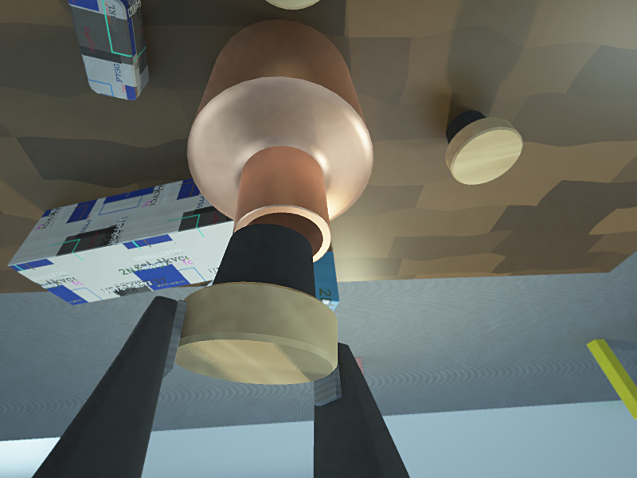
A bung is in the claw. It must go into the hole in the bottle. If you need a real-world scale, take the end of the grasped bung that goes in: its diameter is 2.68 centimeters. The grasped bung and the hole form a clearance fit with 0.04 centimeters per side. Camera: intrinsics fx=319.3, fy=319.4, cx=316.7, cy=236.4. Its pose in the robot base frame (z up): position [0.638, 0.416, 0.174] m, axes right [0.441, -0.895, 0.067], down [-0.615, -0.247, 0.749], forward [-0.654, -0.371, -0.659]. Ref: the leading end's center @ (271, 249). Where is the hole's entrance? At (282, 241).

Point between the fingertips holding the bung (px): (259, 329)
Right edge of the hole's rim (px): (322, 242)
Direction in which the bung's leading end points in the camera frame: [0.04, -0.80, 0.60]
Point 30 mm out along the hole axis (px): (282, 323)
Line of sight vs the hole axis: 49 degrees
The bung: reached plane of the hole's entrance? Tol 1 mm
No
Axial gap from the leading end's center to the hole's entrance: 13.0 mm
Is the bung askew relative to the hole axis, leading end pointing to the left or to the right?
Right
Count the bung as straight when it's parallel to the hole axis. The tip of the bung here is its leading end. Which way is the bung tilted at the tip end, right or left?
Right
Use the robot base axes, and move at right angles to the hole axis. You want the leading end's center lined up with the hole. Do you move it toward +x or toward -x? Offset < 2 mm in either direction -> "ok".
-x
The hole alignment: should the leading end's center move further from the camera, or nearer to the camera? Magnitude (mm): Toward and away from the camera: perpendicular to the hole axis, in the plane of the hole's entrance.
11.5 mm further
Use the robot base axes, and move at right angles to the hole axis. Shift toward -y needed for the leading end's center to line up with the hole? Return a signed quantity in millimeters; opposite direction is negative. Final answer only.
+7.2
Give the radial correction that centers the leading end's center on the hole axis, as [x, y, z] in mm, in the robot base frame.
[-9.6, -7.2, 0.0]
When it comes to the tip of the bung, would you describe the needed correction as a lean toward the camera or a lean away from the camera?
Away
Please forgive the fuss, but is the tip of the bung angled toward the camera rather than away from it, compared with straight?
Yes
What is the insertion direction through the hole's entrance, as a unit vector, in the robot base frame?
[0.00, 0.00, -1.00]
